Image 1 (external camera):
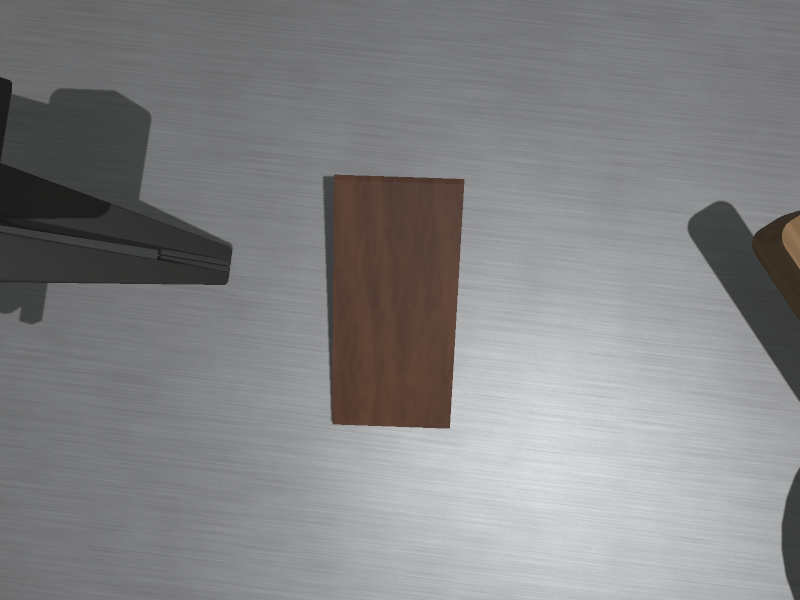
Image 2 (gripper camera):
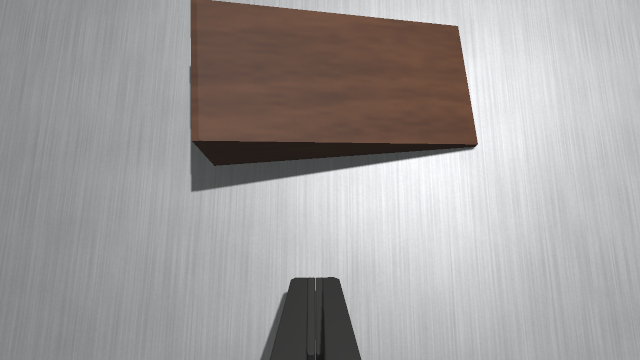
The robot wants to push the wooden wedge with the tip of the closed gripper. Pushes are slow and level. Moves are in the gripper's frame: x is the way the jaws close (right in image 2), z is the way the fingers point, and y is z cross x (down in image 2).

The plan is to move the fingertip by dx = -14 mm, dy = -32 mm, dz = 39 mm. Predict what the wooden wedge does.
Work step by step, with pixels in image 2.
The push goes from [315, 281] to [272, 126].
In image 2, it goes mostly up.
The center of mass is at [305, 86].
The push's line passes left of the center of mass.
Pushing up, left of the center of mass, turns it clockwise.
Answer: It slides, and turns clockwise by about 10° (seen from above).

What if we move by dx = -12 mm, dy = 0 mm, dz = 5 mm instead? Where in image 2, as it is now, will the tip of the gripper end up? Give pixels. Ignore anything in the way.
[278, 268]
